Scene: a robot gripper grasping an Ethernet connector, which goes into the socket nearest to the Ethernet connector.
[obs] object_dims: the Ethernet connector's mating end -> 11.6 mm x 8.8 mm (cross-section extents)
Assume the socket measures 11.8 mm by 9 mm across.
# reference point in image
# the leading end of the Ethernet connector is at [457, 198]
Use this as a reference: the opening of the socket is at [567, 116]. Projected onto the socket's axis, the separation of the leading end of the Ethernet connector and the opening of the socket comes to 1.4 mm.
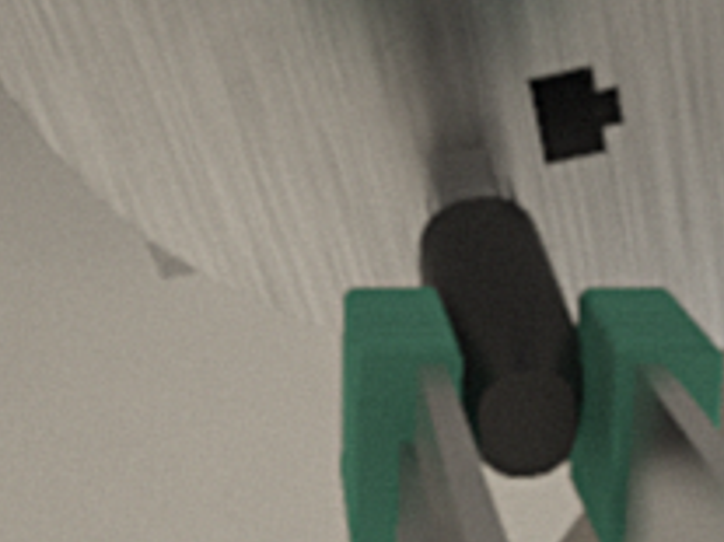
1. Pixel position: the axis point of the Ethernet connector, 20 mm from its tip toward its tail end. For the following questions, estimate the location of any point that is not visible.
[486, 294]
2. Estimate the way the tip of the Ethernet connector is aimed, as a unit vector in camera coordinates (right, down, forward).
[-0.03, -0.48, 0.88]
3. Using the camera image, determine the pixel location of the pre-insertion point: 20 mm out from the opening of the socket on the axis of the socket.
[600, 241]
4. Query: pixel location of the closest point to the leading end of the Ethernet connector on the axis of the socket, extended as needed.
[569, 124]
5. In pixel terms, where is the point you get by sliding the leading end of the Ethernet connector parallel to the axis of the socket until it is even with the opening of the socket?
[456, 190]
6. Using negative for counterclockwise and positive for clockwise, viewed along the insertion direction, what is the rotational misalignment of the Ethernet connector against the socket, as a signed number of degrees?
+10°
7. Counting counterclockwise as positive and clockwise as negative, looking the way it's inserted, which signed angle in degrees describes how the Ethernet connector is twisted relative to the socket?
-10°
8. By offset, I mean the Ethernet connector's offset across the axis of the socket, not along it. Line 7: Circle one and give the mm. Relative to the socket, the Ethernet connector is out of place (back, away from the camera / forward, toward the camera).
Back, away from the camera, 7 mm
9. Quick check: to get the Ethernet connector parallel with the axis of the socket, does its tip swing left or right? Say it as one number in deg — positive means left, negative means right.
-4
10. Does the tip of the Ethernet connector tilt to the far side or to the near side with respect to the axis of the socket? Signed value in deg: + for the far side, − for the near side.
11
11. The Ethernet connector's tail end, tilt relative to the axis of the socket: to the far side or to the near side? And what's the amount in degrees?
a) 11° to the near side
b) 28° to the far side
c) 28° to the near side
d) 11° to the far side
a
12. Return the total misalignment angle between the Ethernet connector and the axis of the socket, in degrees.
12
